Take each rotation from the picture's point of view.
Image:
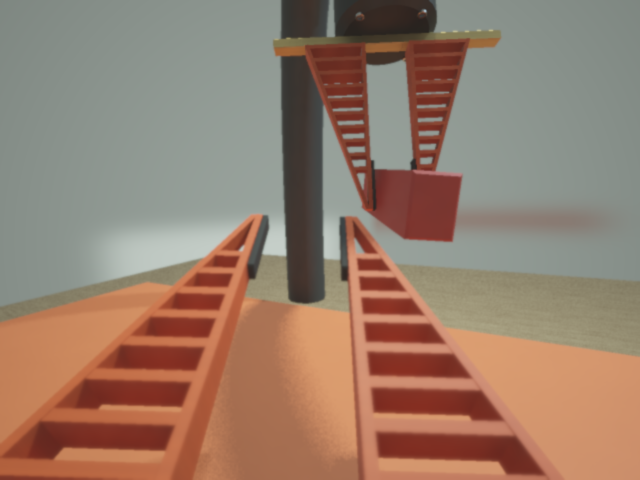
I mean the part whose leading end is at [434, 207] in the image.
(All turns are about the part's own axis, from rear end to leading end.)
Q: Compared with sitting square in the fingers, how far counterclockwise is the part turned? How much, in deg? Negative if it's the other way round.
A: -6
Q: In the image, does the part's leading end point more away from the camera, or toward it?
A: toward
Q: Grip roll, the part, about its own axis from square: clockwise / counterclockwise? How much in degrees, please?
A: clockwise, 6°
